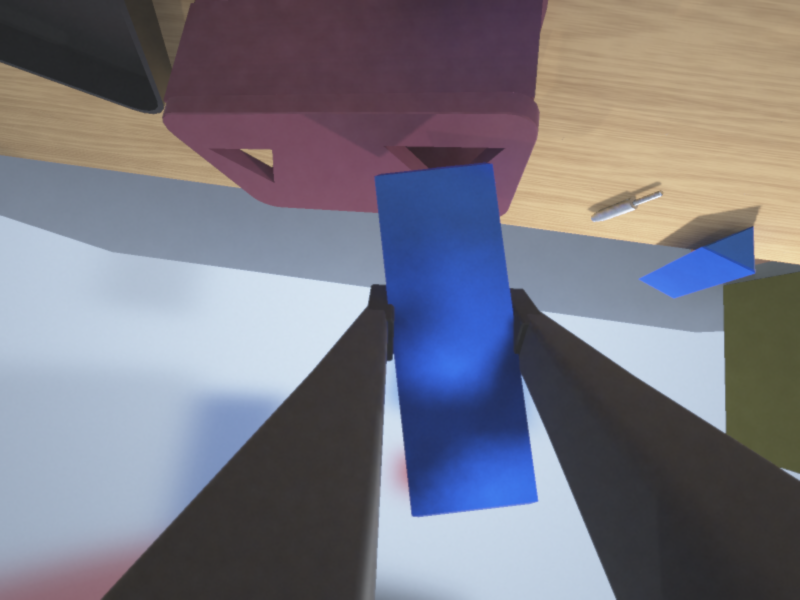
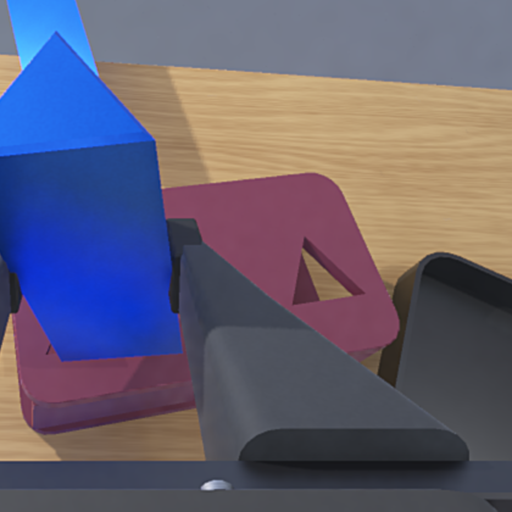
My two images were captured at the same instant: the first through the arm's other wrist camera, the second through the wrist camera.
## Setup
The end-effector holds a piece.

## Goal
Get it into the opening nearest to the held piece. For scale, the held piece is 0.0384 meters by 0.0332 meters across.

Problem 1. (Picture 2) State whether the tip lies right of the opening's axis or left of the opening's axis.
right
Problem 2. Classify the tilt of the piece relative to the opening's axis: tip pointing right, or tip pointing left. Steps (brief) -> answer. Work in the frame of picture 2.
Tip at (120, 325)
50 mm back along its center line: (97, 250)
If it were straight, that would be at (145, 263)
The difference has a component of 49.5 px left
At about 3.84 px/mm, that's 49.5 / 3.84 = 12.9 mm
Its tail end leans asin(12.9 / 50) = 15° that way, so its tip points right
=> right
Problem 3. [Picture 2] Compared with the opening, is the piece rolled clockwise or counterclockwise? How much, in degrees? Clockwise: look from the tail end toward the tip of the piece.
clockwise, 10°
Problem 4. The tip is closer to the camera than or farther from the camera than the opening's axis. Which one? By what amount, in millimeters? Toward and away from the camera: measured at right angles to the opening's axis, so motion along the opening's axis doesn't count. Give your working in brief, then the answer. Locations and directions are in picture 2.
Picture 2: tip at (120, 325), opening at (102, 309)
Picture 1: tip at (429, 181), opening at (442, 167)
Let g be the gap along the axis, d the offset away from picture 2's camera, and s the offset to the right in picture 2
s ≈ 7.6 mm
In picture 2 it looks -3.0 mm out along the axis: 0.35 g + 0.94 d - 0.05 s = -3.0
In picture 1 it looks 5.0 mm out along the axis: 0.84 g + 0.49 d - 0.21 s = 5.0
Solving: g = 12.1 mm, d = -7.3 mm
=> closer, 7.3 mm
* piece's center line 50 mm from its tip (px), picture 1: (446, 320)
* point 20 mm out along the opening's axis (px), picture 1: (436, 215)
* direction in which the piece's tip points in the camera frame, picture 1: [-0.11, -0.99, 0.06]
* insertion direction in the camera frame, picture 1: [0.14, -0.98, 0.15]
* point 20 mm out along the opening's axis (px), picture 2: (108, 288)
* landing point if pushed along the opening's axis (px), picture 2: (116, 336)
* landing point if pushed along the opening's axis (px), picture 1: (433, 151)
